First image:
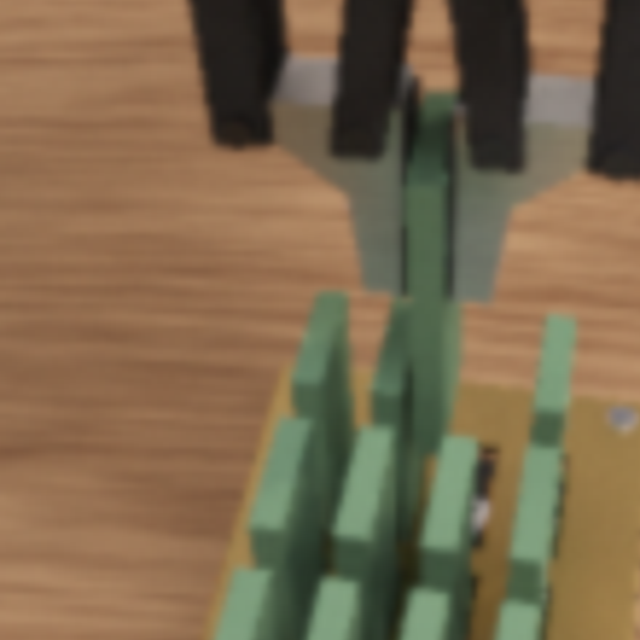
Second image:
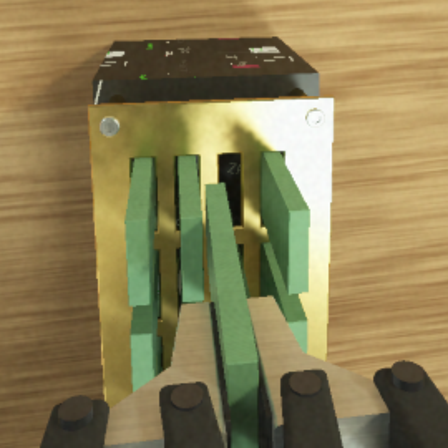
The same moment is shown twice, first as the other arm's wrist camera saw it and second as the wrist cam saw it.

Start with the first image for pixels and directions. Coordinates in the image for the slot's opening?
(471, 493)
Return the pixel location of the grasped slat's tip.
(439, 407)
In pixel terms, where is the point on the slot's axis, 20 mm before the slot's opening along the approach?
(474, 410)
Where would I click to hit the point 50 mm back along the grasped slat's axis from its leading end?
(434, 164)
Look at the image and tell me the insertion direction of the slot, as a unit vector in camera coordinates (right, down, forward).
[0.04, 0.53, 0.85]
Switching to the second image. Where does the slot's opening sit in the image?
(230, 191)
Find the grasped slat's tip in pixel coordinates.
(215, 220)
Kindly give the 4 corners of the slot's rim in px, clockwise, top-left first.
(218, 154), (241, 153), (241, 227), (219, 228)
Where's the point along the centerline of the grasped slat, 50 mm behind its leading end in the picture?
(239, 392)
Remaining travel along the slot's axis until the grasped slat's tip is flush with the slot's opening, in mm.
18.4 mm
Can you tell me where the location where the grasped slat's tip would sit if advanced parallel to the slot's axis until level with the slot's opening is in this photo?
(209, 188)
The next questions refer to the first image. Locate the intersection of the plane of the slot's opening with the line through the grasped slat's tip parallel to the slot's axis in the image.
(438, 483)
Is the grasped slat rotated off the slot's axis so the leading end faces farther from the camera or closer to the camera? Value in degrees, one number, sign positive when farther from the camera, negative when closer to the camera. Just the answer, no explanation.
4
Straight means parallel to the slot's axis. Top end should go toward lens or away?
away
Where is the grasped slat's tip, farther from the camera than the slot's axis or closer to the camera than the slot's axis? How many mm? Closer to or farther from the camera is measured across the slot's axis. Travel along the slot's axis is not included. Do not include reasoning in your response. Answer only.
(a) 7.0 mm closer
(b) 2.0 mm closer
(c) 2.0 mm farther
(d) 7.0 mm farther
c
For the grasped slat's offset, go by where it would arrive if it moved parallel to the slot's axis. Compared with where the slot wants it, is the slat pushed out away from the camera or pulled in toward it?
Pushed out
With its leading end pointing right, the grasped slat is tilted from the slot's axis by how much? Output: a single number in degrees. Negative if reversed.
1
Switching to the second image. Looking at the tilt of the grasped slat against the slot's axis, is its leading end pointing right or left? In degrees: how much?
Right, 1°
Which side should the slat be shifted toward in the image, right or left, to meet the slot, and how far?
Right, 5.3 mm
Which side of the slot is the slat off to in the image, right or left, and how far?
Left, 5.3 mm
